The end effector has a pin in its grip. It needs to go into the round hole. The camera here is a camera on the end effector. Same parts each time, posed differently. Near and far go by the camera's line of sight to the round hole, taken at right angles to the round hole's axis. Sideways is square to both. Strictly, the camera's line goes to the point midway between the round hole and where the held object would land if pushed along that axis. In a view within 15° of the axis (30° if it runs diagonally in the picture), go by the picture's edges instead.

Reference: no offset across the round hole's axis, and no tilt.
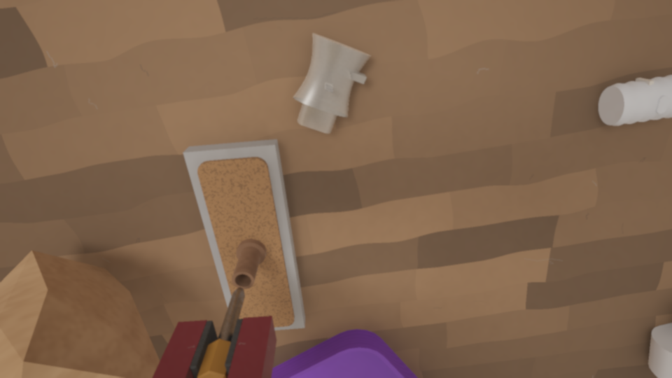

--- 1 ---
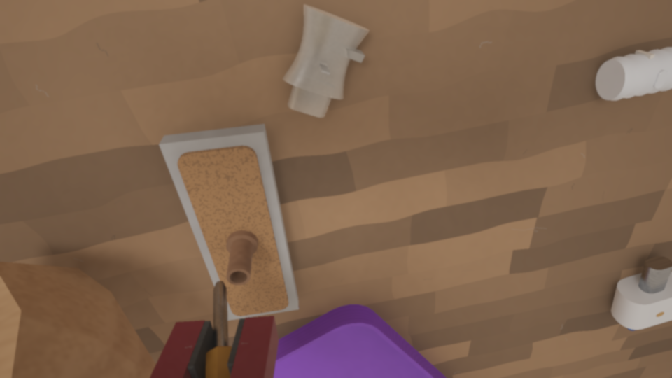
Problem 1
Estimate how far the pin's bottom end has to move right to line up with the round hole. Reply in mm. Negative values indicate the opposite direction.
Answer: 7
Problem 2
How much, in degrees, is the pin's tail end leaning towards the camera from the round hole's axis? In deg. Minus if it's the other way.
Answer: -6
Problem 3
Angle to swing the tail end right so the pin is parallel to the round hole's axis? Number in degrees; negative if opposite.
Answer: -8

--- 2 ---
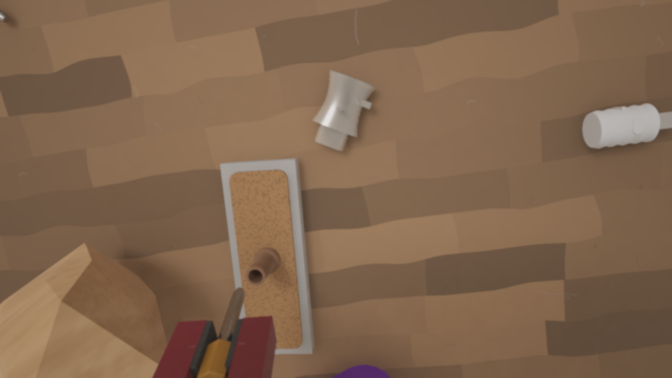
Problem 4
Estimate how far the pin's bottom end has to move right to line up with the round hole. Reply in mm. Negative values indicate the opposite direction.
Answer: 0
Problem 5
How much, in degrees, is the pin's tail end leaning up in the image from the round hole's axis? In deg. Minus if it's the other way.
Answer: -16
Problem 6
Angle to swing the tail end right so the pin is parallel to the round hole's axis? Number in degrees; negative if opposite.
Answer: -6

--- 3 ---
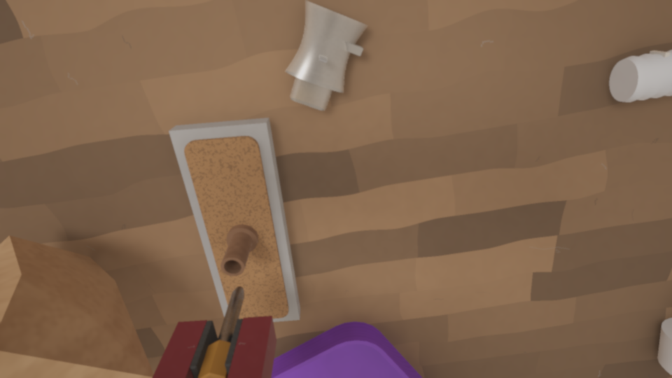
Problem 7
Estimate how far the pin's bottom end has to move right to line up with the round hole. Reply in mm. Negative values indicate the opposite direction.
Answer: -5
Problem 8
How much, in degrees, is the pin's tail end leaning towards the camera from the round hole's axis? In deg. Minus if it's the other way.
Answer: -2
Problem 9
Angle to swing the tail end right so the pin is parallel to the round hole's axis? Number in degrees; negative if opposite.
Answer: -1

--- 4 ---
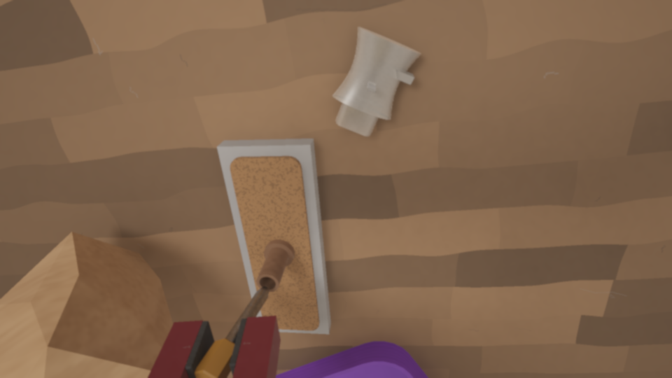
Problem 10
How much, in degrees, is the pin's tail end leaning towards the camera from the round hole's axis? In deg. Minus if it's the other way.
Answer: -5
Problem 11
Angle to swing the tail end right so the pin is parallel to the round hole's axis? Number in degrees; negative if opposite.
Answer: 9

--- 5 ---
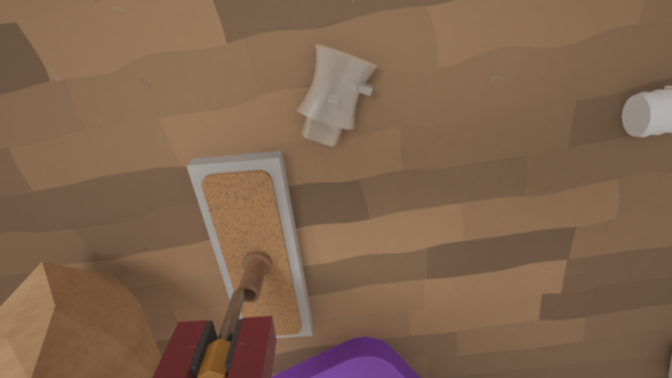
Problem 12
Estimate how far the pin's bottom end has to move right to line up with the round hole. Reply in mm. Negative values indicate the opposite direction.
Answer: 3
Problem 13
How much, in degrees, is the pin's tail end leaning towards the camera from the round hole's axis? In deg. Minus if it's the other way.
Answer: 3
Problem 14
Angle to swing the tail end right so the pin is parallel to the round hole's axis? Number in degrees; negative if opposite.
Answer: -1

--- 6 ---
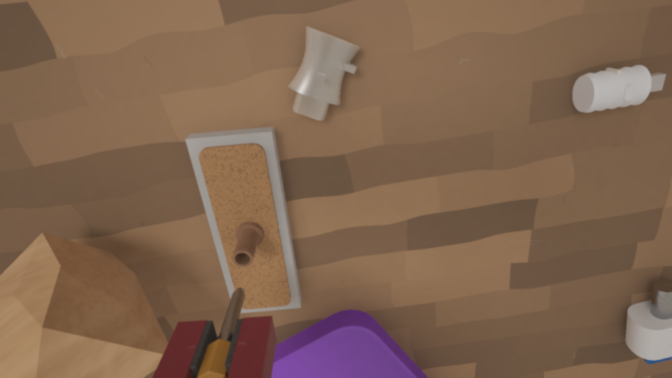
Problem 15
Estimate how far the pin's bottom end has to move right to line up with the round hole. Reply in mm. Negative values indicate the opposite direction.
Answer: -3
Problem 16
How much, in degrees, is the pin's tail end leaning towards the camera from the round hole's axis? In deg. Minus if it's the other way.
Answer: 0
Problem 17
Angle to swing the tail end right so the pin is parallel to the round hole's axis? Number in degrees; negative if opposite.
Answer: 1

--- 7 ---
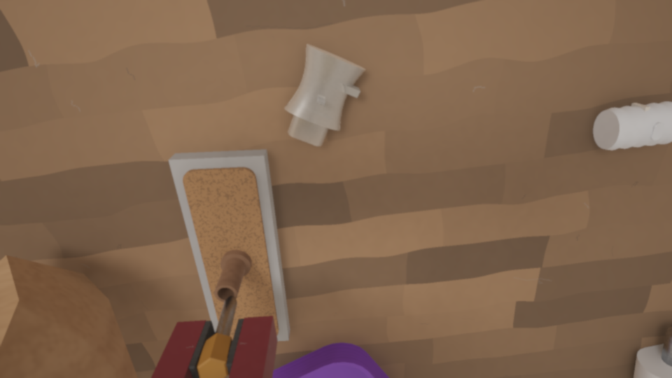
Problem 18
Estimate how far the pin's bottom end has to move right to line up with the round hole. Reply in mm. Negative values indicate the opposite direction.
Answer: -3
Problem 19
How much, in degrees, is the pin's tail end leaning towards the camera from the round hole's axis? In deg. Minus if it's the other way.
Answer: 13
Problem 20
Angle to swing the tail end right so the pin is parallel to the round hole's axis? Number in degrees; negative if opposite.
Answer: -2
